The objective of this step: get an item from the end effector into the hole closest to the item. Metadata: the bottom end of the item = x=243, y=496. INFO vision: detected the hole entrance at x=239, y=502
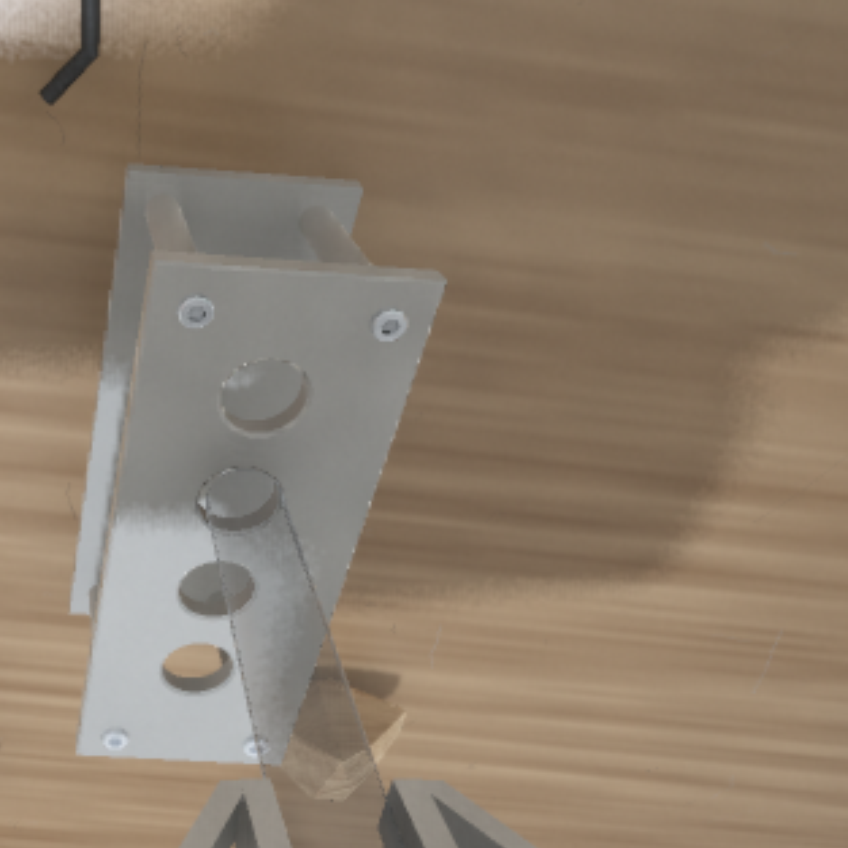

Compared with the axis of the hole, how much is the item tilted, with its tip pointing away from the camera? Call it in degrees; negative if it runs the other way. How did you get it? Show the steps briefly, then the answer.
If it were straight, the item would be seen about 40° from end-on
It's seen about 37° from end-on
Its rear end leans 40 - 37 = 3° toward the camera, so its tip points away from the camera
=> 3

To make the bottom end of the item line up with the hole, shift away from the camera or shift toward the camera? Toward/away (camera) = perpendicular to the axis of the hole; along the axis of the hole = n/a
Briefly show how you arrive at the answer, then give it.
Tip at x=243, y=496, hole at x=239, y=502
Gap along the axis ≈ 1.6 mm
Pushed straight in, it lands at x=240, y=489
Its miss has a component of 11.9 px toward the camera
Scale that way ≈ 6.01 px/mm
Offset = 11.9 / 6.01 = 2.0 mm
=> away

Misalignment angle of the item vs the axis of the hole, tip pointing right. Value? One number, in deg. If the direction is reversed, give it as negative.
1

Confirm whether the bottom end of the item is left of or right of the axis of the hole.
right

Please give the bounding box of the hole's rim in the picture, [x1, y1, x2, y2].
[199, 469, 279, 532]

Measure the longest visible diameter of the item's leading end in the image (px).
70 px

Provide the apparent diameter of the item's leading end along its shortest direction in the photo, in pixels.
56 px

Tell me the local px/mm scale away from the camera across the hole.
6.0

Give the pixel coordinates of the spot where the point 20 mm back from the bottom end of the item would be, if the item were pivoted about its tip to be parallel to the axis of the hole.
x=278, y=611
